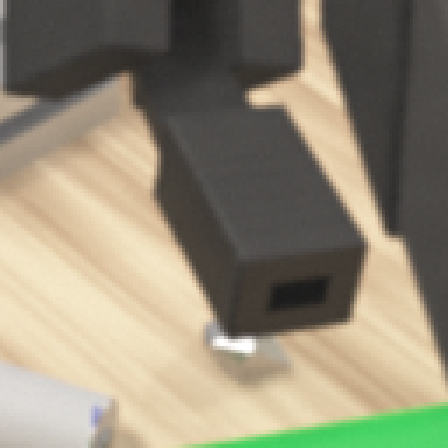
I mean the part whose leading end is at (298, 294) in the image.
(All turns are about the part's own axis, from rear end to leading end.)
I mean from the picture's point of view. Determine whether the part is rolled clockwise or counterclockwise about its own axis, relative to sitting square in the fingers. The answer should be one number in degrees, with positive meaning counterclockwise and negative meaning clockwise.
15

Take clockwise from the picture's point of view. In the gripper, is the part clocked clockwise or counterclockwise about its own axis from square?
Counterclockwise

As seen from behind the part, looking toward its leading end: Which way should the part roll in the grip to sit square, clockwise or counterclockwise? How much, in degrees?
Counterclockwise, 15°
